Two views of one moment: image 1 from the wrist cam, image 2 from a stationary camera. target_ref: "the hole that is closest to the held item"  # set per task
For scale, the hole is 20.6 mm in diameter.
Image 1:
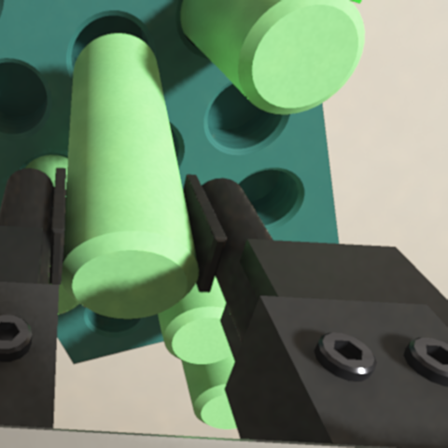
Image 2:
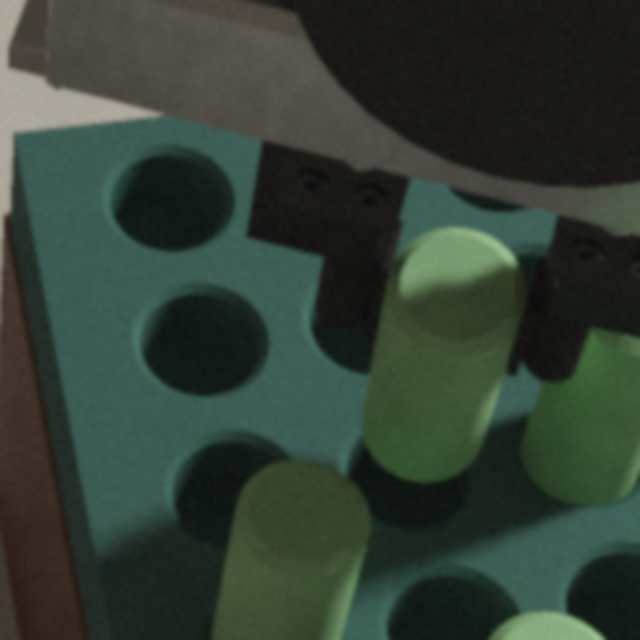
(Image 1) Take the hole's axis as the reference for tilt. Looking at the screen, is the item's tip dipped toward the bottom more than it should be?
No
